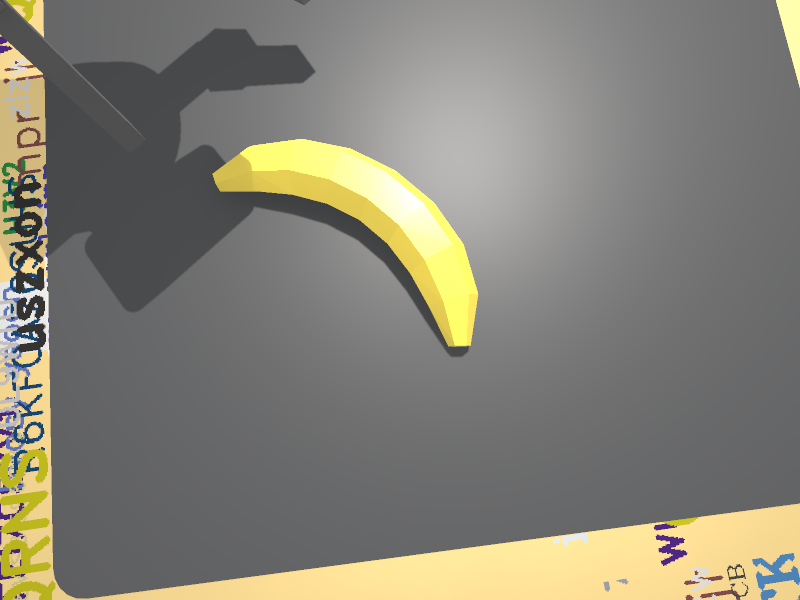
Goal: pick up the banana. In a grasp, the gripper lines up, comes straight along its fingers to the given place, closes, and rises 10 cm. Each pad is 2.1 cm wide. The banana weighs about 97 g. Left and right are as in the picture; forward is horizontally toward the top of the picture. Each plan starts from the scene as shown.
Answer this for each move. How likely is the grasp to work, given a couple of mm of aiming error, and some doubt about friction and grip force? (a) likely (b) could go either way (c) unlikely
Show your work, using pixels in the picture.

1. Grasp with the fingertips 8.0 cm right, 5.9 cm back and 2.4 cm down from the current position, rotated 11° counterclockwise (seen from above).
Open fingertips: (318, 270) and (429, 116)
Their height above the table: 1.5 cm
Way in: clear.
The fingers overlap it by 2.1 cm from their tips.
Width at the pads: 3.4 cm
Once gripped, the pads press on it about 10° from head-on.
Weight: about 97 g
Center of mass: (367, 210)
The pads can hold that.
Answer: a

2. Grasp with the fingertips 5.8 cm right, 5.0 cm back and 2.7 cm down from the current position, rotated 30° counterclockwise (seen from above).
Open fingertips: (307, 268) and (362, 92)
Their height above the table: 1.2 cm
Way in: clear.
The fingers overlap it by 2.3 cm from their tips.
Width at the pads: 3.3 cm
Once gripped, the pads press on it about 15° from head-on.
Weight: about 97 g
Center of mass: (367, 210)
The pads can hold that.
Answer: a

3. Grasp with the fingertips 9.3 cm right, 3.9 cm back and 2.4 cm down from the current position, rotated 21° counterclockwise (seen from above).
Open fingertips: (358, 241) and (439, 76)
Their height above the table: 1.5 cm
Way in: clear.
The fingers overlap it by 2.1 cm from their tips.
Width at the pads: 3.3 cm
Once gripped, the pads press on it about 5° from head-on.
Weight: about 97 g
Center of mass: (367, 210)
The pads can hold that.
Answer: a

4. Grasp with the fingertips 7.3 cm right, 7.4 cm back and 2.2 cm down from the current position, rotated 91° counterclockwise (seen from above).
Open fingertips: (294, 151) and (432, 285)
Their height above the table: 1.7 cm
Way in: a finger hits the banana at (269, 163).
Answer: c

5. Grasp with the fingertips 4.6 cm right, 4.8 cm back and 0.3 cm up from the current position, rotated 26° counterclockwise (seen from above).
Open fingertips: (261, 248) and (341, 58)
Their height above the table: 4.1 cm
Way in: clear.
Between the pads: nothing. They close 0.9 cm short of it.
Answer: c

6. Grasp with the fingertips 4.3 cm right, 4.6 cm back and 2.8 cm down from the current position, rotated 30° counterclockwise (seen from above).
Open fingertips: (280, 261) and (336, 87)
Their height above the table: 1.0 cm
Way in: clear.
The fingers overlap it by 2.2 cm from their tips.
Width at the pads: 3.3 cm
Once gripped, the pads press on it about 5° from head-on.
Weight: about 97 g
Center of mass: (367, 210)
The pads can hold that.
Answer: a
